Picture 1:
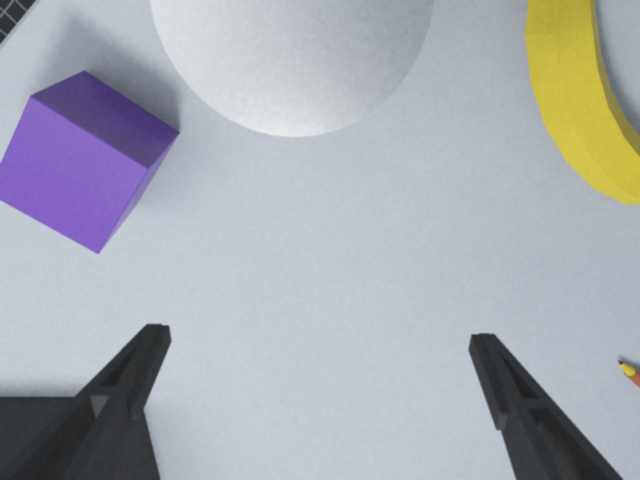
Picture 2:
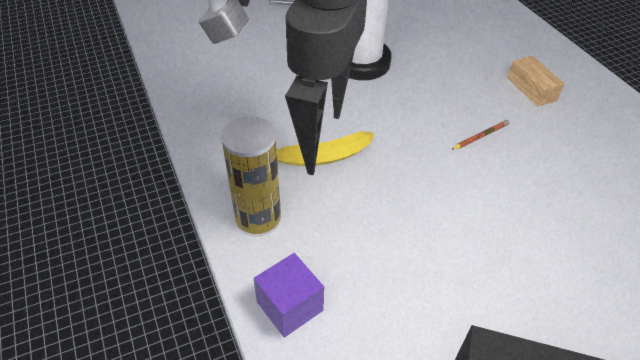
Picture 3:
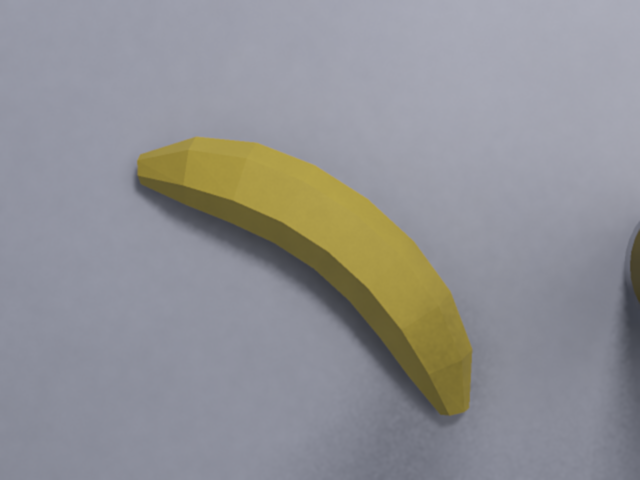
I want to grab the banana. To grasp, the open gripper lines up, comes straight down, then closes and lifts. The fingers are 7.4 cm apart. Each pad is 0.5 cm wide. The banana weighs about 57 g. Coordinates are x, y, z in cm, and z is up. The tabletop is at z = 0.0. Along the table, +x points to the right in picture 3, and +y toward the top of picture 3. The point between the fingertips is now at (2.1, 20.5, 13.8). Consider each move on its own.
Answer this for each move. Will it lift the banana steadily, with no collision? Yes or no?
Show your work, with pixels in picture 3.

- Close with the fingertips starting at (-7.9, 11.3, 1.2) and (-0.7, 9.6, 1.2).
Open fingertips: (329, 334) and (546, 384)
Their height above the table: 1.2 cm
Way in: clear.
The fingers overlap it by 1.0 cm from their tips.
They meet a corner or a slope.
That's too steep for friction to hold.
Answer: No

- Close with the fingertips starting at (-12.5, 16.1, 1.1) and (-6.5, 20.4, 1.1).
Open fingertips: (190, 188) and (371, 62)
Their height above the table: 1.1 cm
Way in: a finger hits the banana at (182, 185).
Answer: No
